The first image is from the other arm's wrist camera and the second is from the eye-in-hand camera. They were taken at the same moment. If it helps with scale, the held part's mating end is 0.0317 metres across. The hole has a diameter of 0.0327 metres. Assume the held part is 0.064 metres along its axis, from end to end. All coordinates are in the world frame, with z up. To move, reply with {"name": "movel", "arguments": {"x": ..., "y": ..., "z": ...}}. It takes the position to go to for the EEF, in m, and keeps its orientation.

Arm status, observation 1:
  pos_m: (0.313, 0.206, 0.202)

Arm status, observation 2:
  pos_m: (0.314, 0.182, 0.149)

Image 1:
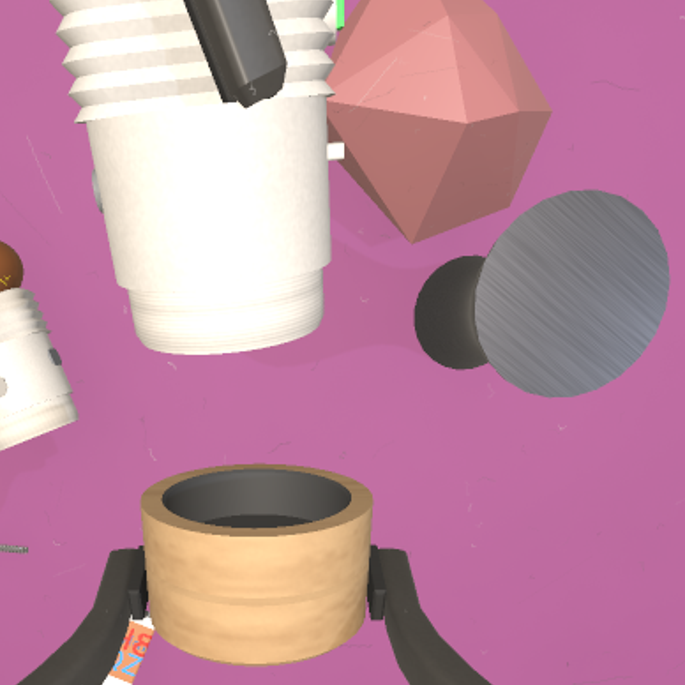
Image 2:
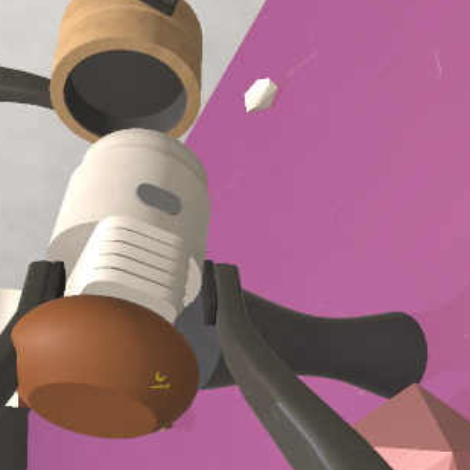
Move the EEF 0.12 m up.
{"name": "movel", "arguments": {"x": 0.314, "y": 0.182, "z": 0.269}}
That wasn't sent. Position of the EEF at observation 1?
(0.313, 0.206, 0.202)
